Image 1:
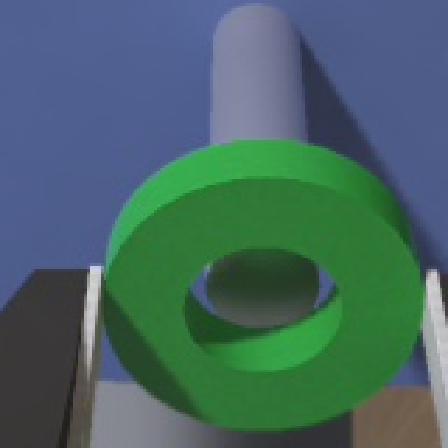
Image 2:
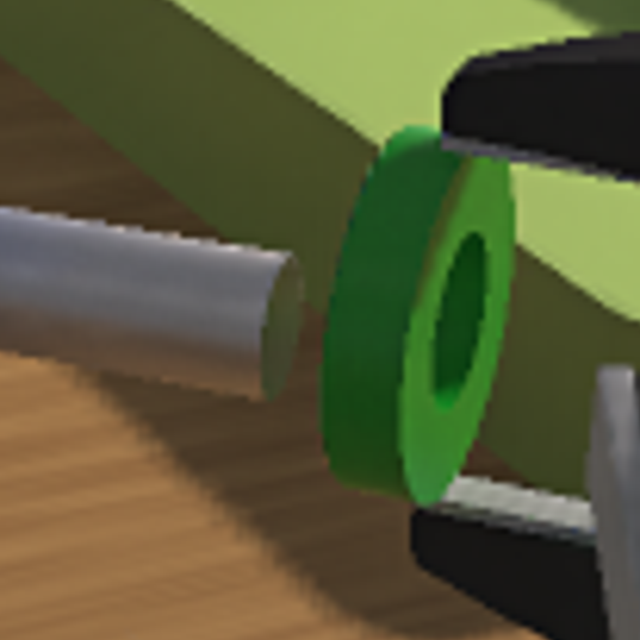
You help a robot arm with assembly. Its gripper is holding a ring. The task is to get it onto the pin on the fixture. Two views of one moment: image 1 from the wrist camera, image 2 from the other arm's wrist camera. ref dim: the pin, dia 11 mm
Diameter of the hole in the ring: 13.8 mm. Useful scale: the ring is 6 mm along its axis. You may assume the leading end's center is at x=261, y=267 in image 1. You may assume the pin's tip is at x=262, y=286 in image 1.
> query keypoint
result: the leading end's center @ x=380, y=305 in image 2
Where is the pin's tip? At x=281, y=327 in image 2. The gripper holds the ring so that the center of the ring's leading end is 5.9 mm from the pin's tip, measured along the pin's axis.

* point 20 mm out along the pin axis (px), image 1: x=266, y=422
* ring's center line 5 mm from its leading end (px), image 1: x=262, y=301
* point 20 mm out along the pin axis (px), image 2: x=541, y=372
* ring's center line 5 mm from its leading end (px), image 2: x=443, y=318
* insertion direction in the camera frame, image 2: [-0.94, -0.15, 0.32]
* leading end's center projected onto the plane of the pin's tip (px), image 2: x=306, y=293
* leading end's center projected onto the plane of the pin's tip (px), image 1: x=260, y=231

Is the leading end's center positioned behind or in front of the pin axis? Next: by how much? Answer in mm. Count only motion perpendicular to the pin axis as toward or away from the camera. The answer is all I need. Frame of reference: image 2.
behind, 5.5 mm

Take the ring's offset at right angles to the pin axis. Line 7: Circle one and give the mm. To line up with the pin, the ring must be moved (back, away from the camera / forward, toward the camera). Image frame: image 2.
Forward, toward the camera, 5.5 mm

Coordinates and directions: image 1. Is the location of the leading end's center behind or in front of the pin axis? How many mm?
in front, 6.2 mm
